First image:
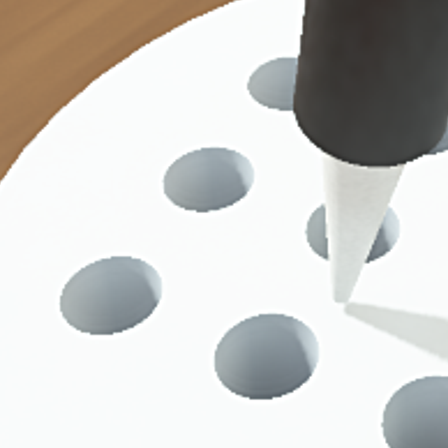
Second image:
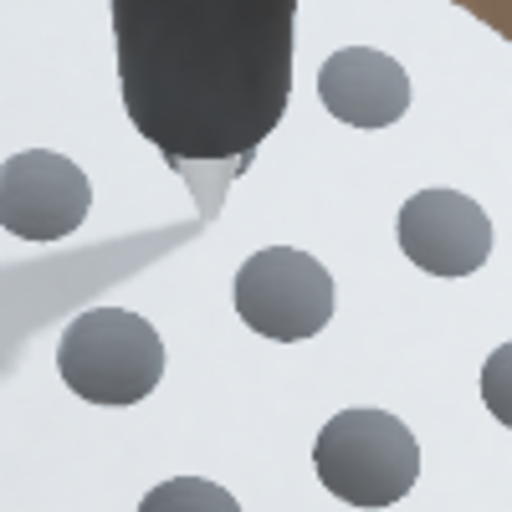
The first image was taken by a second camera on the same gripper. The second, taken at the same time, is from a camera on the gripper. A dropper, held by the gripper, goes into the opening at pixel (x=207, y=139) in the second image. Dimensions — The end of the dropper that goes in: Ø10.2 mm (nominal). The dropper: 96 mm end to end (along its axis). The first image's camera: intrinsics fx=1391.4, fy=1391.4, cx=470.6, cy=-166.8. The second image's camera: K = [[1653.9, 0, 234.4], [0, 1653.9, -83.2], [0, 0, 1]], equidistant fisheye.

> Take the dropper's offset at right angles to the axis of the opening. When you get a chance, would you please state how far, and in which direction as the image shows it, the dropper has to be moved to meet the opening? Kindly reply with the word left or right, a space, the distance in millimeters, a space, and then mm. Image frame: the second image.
left 2 mm
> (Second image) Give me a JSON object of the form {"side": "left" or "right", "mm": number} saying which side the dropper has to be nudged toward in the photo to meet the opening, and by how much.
{"side": "left", "mm": 2}
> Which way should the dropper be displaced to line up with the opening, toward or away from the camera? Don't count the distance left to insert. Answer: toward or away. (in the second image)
away
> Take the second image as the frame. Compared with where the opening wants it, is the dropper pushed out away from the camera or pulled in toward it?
Pulled in
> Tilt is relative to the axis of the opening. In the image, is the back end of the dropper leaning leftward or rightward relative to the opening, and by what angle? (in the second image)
Leftward, 7°
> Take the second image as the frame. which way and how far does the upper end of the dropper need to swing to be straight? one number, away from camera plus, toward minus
+4°
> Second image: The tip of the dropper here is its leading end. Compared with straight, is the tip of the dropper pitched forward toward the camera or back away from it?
The tip is pitched back away from the camera.
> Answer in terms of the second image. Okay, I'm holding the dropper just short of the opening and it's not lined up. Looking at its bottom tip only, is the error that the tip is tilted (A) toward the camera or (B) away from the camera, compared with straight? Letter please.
B
